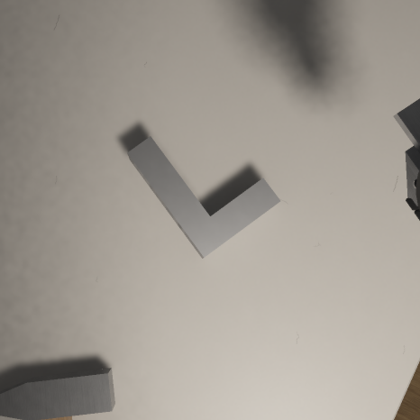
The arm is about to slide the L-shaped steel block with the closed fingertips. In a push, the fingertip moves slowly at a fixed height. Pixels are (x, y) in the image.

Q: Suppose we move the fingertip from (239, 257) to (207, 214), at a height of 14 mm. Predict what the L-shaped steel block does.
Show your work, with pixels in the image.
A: In the image, it goes mostly up.
The center of mass is at (199, 202).
The push's line passes through the center of mass.
Pushing up, through the center of mass, slides it with almost no turn.
Answer: It slides along with almost no turn.
